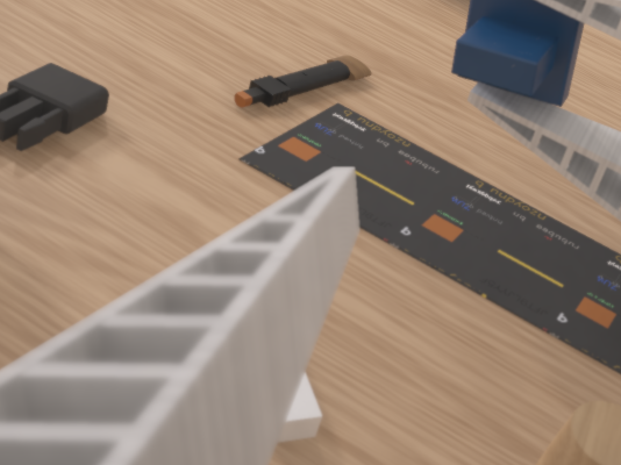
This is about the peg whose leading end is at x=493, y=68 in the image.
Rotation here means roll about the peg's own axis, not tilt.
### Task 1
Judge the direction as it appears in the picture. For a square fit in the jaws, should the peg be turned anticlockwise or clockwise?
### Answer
Clockwise
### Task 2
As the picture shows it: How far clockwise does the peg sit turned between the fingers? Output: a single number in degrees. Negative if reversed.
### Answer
-9
